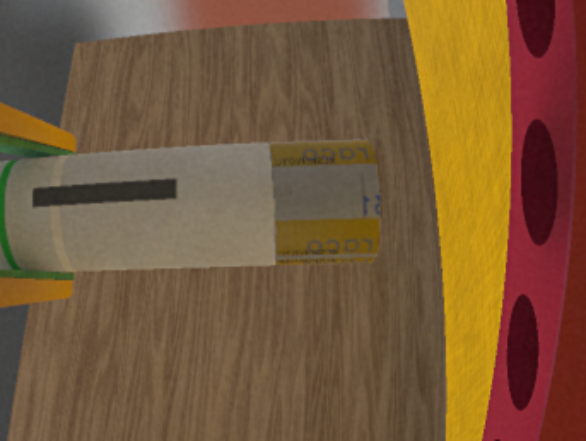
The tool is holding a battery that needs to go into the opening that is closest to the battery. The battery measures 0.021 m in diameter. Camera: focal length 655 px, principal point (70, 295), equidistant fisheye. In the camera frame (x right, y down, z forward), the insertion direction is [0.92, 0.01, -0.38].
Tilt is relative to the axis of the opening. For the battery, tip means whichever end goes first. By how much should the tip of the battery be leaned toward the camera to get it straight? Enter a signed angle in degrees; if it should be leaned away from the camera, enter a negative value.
6°
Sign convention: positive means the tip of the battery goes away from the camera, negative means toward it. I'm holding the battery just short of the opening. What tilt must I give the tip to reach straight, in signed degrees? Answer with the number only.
-6
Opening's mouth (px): (537, 182)
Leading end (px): (370, 201)
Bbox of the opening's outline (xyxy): [520, 118, 558, 245]
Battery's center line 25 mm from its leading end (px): (227, 205)
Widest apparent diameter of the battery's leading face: 123 px
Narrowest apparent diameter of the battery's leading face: 21 px
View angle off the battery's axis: 80 degrees
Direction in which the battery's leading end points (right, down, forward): [0.96, -0.02, -0.28]
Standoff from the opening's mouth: 31.0 mm
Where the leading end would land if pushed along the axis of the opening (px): (539, 202)
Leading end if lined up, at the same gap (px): (370, 180)
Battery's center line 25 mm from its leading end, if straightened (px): (229, 203)
